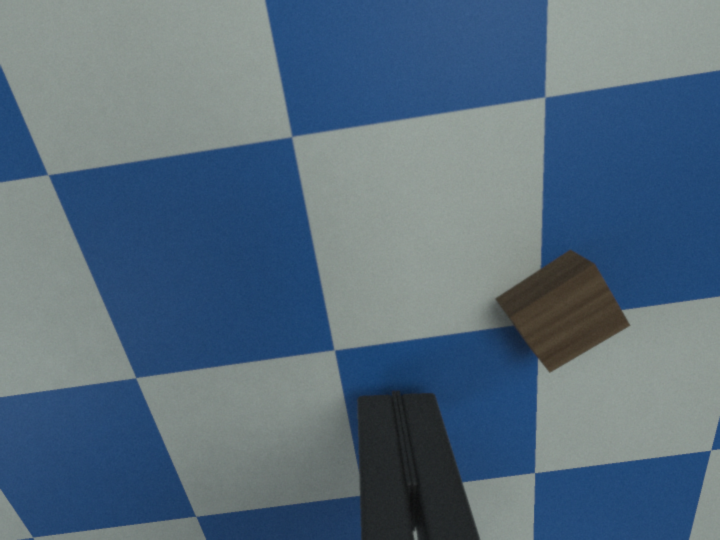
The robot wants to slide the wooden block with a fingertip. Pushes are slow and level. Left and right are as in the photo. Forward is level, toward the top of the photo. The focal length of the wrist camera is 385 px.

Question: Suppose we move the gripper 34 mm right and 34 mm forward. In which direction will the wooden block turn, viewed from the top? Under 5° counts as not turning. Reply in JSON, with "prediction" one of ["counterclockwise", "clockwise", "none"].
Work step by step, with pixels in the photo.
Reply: The push goes from (395, 410) to (535, 301).
In the photo, it goes mostly right.
The center of mass is at (560, 311).
The push's line passes above the center of mass.
Pushing right, above the center of mass, turns it clockwise.
Answer: {"prediction": "clockwise"}

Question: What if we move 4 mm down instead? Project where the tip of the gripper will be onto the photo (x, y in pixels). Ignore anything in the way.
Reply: (394, 402)

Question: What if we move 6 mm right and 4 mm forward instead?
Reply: (416, 398)
